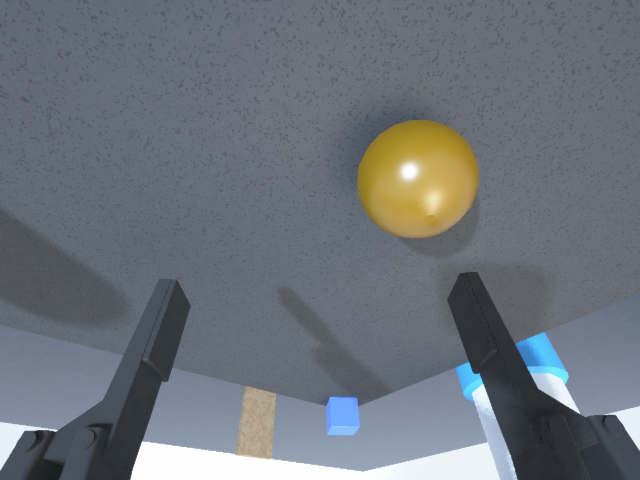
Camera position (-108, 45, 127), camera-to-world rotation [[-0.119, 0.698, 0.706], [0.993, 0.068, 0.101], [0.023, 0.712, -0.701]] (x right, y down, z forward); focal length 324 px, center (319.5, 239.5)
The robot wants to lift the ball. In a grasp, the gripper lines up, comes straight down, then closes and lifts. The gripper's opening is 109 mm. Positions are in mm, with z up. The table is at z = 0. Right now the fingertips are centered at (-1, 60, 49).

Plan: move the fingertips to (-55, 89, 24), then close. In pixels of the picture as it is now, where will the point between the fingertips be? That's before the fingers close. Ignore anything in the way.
(418, 146)

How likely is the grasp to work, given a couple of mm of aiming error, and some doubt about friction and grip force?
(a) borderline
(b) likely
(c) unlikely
a

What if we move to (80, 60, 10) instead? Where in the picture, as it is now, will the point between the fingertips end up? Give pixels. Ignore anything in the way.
(303, 313)

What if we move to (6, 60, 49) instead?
(317, 299)
